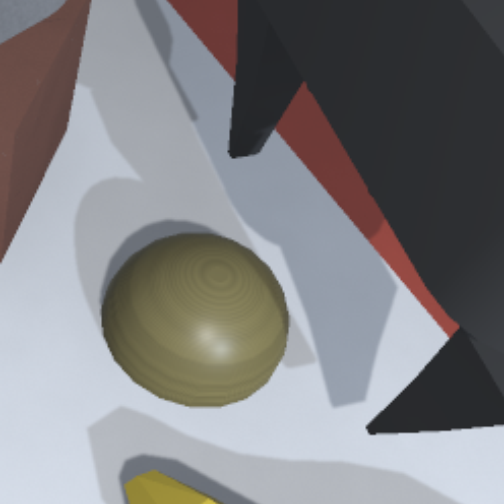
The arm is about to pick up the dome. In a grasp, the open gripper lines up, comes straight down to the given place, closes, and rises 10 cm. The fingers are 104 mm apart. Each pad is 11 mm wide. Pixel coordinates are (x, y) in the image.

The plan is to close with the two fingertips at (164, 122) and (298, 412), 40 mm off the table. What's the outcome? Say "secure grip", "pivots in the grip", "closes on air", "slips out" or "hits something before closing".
closes on air
